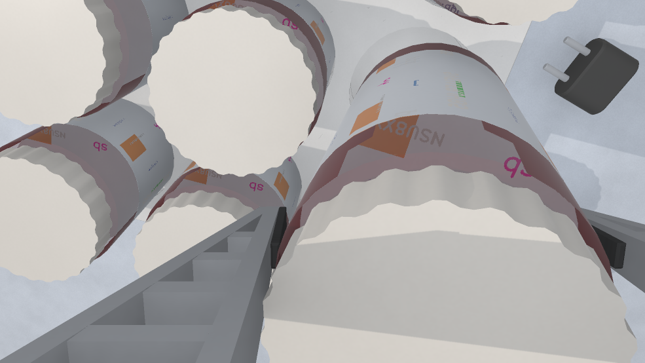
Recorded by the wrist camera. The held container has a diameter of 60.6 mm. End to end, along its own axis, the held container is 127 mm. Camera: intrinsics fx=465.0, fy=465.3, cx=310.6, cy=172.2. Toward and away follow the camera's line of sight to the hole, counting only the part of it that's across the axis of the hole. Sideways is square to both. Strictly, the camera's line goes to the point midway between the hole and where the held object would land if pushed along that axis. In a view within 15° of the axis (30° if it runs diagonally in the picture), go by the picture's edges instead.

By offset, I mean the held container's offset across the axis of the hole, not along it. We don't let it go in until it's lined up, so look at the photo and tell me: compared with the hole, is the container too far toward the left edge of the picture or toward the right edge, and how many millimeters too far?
Toward the right edge, 1 mm

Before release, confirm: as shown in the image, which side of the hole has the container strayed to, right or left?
Right

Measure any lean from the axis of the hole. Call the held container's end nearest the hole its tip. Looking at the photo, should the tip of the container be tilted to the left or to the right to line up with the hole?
To the left.

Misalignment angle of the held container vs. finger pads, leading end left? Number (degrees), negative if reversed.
-13

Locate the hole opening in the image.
(413, 93)

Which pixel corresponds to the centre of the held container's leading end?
(428, 119)

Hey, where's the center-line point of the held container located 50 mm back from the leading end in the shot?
(428, 169)

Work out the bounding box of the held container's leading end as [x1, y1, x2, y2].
[358, 48, 503, 182]

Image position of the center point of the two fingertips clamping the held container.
(417, 216)

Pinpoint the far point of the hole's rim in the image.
(436, 148)

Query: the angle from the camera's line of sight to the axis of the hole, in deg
16°

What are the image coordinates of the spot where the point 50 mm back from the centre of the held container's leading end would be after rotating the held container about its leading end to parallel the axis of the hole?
(449, 169)

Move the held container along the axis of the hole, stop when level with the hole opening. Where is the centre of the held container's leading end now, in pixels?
(416, 91)
